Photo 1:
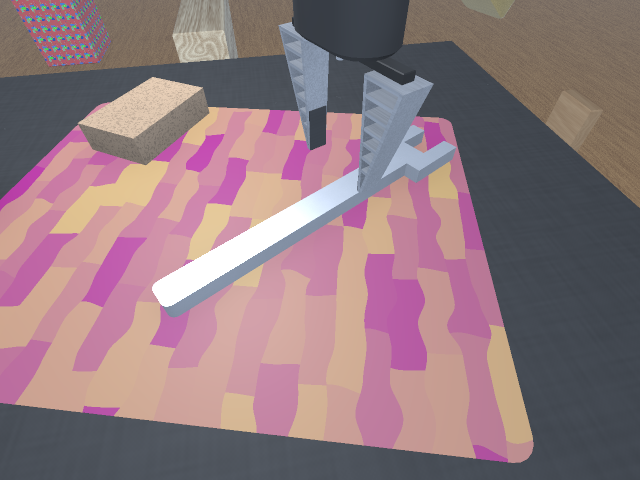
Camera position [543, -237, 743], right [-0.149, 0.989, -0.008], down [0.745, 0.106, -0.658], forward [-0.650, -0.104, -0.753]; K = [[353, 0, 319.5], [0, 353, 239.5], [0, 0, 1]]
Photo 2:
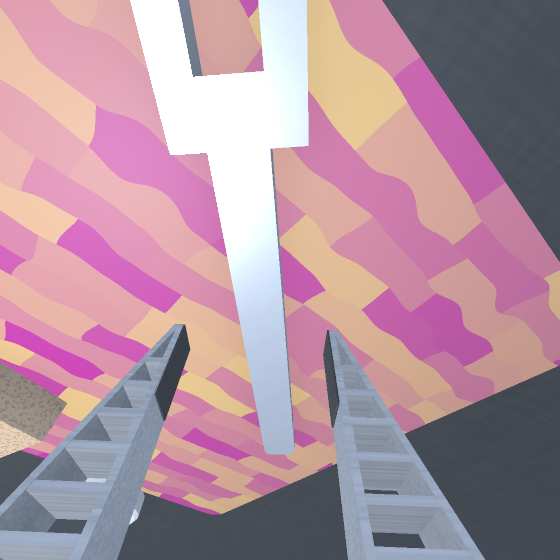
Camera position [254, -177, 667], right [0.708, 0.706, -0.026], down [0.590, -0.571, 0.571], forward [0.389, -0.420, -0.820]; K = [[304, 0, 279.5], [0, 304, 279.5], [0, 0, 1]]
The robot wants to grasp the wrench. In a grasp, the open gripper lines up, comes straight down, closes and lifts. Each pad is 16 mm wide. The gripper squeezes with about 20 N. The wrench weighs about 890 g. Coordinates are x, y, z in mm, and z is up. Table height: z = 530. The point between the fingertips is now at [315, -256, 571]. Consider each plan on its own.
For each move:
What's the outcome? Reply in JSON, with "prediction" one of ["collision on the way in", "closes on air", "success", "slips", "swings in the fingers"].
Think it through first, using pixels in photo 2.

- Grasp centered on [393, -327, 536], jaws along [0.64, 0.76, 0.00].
Open fingertips: [233, 407] and [315, 404]
Their height above the table: 6 mm
Way in: clear.
The fingers overlap it by 8 mm from their tips.
Width at the pads: 24 mm
Once gripped, the pads press on it head-on.
Weight: about 890 g
Center of mass: [260, 296], 103 mm horizontally from the middle of where it's gripped
That's more twist than the pads can resist.
Answer: {"prediction": "swings in the fingers"}

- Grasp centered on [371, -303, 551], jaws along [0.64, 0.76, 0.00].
Open fingertips: [226, 398] and [321, 395]
Their height above the table: 21 mm
Way in: clear.
Between the pads: nothing. They close 6 mm short of it.
Answer: {"prediction": "closes on air"}
